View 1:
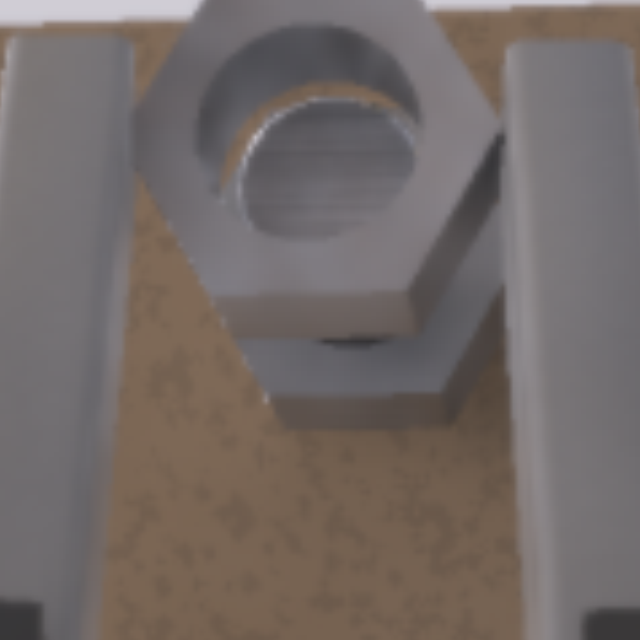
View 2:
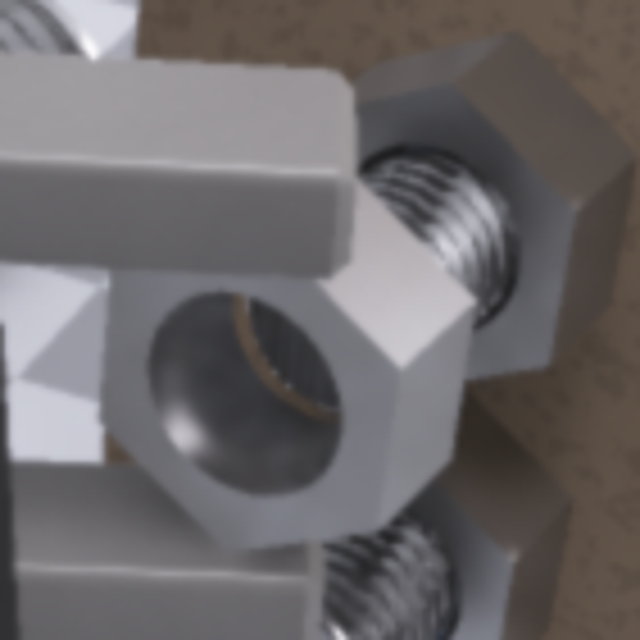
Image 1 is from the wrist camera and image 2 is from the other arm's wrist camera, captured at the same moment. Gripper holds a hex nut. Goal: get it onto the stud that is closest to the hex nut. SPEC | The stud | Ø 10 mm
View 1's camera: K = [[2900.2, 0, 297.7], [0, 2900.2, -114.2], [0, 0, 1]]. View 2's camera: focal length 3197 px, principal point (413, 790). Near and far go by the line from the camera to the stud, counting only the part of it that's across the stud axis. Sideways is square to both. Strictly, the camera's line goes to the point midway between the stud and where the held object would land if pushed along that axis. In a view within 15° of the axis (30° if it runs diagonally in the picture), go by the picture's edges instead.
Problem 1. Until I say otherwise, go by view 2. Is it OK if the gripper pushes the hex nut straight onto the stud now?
Yes. It's lined up and straight, so push it straight on.
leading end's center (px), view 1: (327, 184)
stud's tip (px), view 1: (330, 184)
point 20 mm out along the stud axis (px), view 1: (282, 47)
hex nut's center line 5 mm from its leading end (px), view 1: (316, 153)
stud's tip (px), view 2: (327, 327)
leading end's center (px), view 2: (325, 326)
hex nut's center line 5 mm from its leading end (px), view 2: (278, 366)
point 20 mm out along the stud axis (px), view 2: (124, 501)
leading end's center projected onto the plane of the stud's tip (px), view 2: (327, 324)
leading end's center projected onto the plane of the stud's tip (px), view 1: (328, 184)
